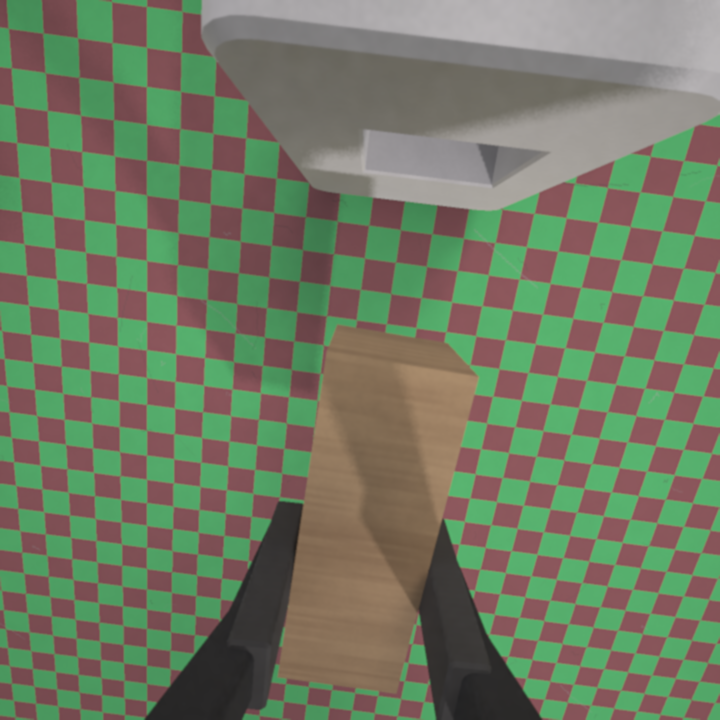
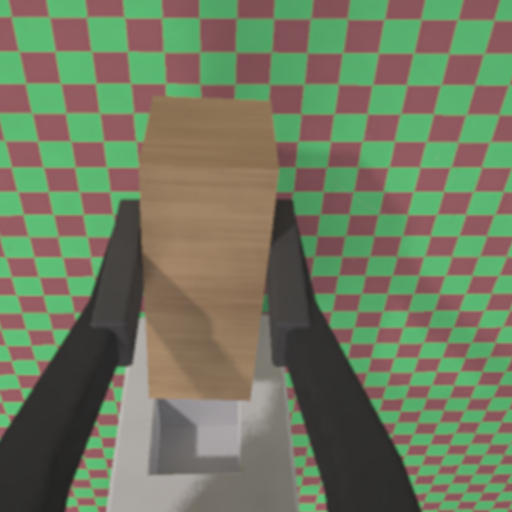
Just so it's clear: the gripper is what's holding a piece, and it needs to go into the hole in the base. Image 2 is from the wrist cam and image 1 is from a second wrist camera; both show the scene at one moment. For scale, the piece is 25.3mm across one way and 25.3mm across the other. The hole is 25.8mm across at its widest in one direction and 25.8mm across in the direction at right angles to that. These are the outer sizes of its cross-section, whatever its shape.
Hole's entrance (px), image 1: [438, 164]
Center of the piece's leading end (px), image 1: [397, 346]
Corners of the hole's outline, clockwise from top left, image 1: [362, 130], [546, 152], [491, 187], [364, 172]
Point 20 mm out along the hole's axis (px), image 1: [420, 282]
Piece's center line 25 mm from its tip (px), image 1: [374, 460]
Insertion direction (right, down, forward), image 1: [0.12, -0.96, -0.24]
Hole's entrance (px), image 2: [196, 428]
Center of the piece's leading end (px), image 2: [201, 357]
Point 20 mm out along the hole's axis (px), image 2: [193, 389]
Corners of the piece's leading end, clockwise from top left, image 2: [158, 318], [247, 321], [250, 401], [148, 398]
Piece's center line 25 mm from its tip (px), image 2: [204, 292]
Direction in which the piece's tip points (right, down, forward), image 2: [-0.05, 0.82, 0.58]
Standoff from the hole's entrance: 32.6 mm
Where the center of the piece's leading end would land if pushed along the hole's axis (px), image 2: [204, 423]
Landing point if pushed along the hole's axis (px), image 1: [423, 164]

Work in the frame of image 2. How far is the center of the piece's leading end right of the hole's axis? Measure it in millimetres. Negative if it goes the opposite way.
2.6

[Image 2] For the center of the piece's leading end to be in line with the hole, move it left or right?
Left

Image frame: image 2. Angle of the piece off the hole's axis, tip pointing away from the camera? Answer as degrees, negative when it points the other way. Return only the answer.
-1

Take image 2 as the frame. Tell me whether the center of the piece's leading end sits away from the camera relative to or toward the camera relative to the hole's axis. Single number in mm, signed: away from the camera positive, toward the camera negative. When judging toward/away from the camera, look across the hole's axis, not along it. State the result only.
1.4

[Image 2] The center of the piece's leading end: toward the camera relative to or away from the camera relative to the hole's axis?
Away

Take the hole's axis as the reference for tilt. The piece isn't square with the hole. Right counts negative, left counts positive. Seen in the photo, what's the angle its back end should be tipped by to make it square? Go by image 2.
3°
